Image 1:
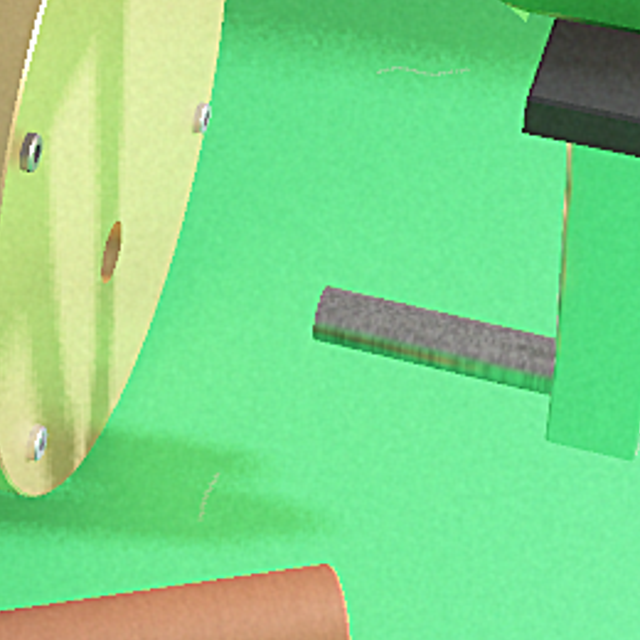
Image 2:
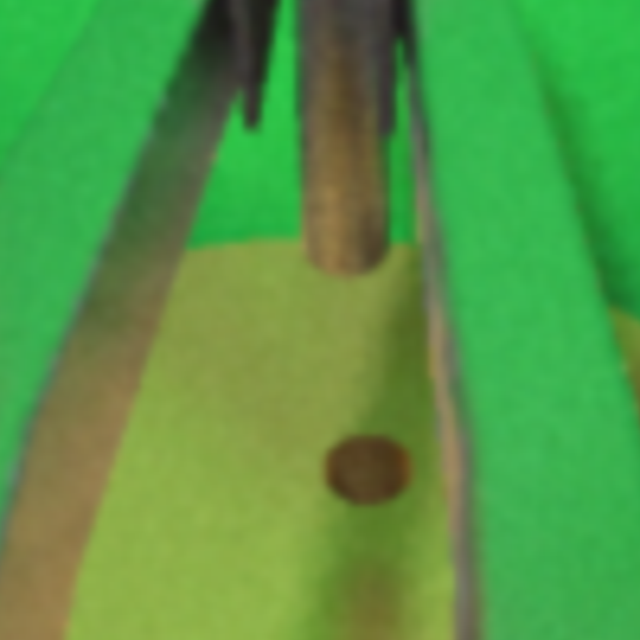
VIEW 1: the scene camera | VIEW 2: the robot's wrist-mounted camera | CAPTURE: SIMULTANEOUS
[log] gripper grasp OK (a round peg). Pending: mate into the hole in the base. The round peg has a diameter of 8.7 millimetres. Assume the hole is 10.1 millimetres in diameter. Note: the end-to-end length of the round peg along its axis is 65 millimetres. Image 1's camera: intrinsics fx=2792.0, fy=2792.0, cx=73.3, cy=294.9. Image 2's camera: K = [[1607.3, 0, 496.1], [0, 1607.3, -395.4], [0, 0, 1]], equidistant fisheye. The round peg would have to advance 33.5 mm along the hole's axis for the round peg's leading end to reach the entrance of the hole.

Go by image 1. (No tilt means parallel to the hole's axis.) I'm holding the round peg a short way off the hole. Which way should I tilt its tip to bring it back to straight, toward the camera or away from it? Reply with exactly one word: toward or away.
toward
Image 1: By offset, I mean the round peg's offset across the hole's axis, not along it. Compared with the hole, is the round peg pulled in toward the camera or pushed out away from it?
Pushed out
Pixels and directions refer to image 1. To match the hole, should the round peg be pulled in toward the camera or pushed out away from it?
Pulled in
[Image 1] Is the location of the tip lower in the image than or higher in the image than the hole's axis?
Lower
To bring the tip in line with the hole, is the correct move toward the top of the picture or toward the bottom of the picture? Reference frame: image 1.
Up
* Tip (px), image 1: (321, 312)
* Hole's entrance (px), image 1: (111, 252)
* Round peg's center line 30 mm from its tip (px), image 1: (512, 357)
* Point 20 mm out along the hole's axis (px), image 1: (235, 280)
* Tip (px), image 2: (346, 244)
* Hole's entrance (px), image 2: (368, 469)
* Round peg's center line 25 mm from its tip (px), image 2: (342, 59)
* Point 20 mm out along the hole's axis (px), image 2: (361, 360)
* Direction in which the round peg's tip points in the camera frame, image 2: [-0.04, 0.90, 0.43]
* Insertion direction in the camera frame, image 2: [-0.02, 0.91, 0.41]
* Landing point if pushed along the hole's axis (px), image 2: (359, 440)
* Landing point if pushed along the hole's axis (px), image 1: (114, 265)
